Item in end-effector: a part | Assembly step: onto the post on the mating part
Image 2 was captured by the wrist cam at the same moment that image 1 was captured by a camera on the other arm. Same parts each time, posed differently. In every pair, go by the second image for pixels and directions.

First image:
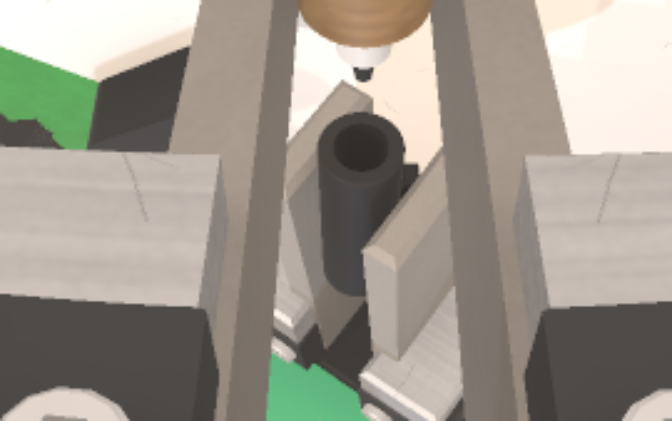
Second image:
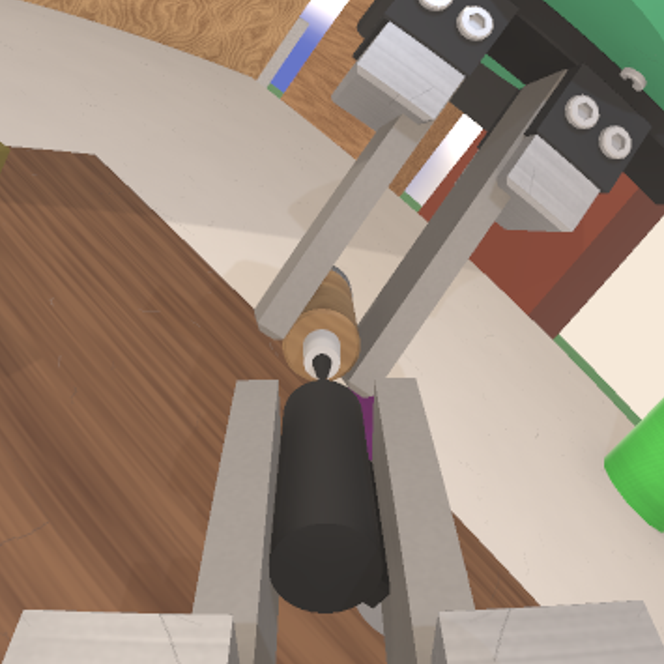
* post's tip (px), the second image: (322, 374)

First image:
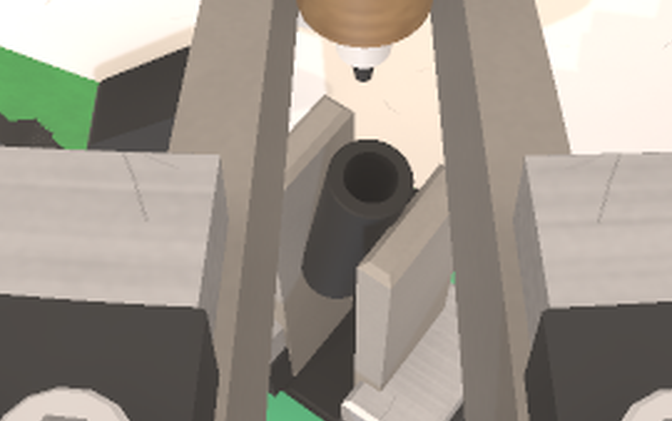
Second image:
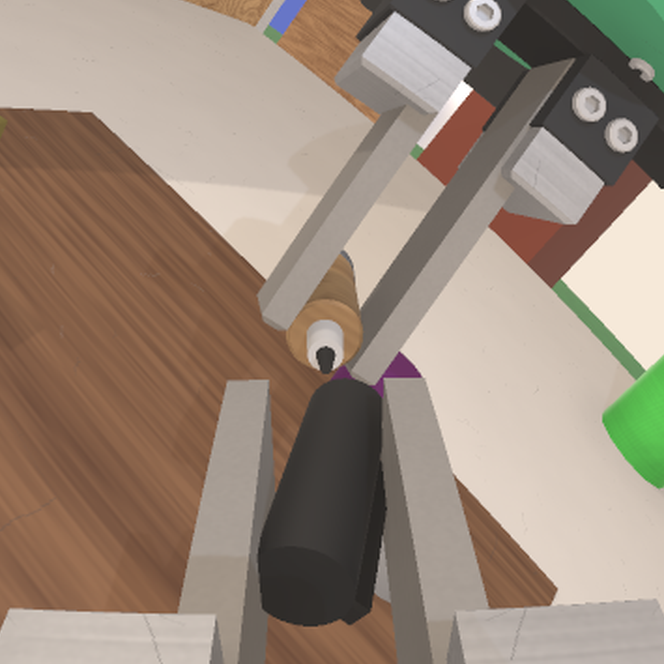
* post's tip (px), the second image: (326, 368)
